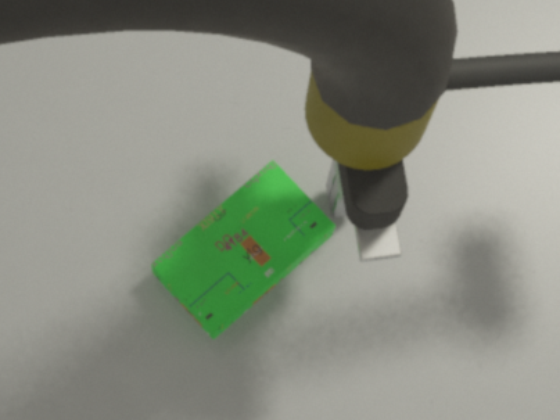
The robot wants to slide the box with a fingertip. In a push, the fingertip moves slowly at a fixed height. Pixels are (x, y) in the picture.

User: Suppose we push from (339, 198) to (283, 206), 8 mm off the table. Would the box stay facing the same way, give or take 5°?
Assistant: No

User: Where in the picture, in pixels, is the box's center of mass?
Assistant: (243, 249)

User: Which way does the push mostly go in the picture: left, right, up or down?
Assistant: left
